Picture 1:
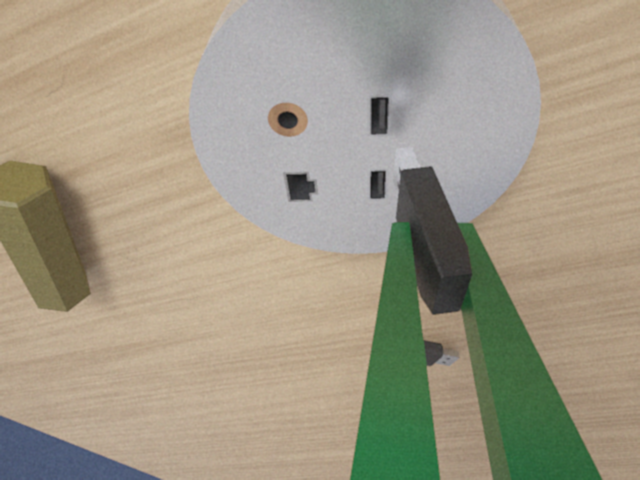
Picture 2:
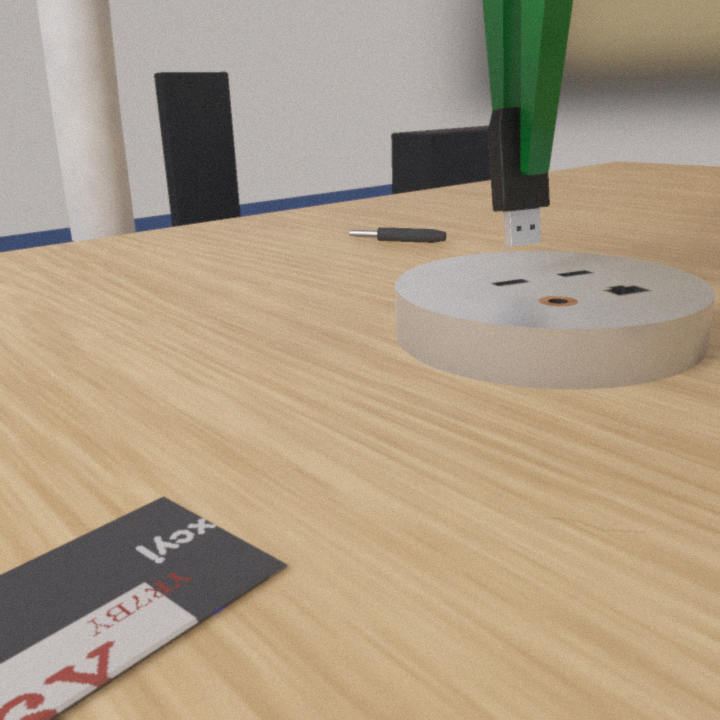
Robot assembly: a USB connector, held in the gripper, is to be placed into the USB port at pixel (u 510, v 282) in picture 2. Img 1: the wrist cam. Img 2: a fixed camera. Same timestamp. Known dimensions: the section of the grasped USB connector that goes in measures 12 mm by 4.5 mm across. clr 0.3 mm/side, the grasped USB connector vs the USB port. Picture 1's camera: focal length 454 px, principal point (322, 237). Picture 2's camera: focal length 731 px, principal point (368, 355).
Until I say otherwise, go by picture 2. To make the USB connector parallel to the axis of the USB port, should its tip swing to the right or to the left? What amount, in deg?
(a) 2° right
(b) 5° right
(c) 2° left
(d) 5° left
d

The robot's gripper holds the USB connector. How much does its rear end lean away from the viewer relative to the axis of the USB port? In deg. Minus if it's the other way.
8

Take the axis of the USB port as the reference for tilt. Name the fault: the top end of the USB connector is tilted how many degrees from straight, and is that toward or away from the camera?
8 degrees away from the camera

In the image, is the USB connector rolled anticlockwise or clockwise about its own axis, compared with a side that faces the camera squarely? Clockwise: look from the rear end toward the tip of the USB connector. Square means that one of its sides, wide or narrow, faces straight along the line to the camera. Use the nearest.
Anticlockwise

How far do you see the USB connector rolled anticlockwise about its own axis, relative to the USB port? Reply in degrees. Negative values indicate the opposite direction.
-2

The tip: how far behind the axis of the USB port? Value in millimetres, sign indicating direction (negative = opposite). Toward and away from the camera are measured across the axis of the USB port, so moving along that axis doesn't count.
9.9

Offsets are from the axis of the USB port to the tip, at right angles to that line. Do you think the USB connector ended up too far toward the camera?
No
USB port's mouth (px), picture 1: (379, 116)
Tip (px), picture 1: (402, 164)
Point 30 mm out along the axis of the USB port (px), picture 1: (384, 188)
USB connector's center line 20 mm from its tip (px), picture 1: (420, 213)
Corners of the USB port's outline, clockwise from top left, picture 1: (370, 97), (389, 96), (387, 134), (370, 134)
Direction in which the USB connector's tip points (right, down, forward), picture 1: [-0.12, -0.74, 0.66]
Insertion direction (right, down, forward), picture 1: [0.04, -0.76, 0.65]
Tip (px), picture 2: (523, 244)
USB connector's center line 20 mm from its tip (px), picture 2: (520, 185)
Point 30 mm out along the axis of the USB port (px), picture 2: (513, 192)
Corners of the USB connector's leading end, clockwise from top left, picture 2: (504, 246), (534, 242), (541, 242), (511, 246)
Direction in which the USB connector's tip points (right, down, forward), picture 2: [0.10, 0.98, 0.19]
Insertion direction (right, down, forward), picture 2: [0.03, 0.94, 0.34]
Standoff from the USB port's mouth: 11.1 mm
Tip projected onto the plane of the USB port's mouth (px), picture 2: (521, 275)
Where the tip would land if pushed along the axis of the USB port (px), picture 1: (399, 140)
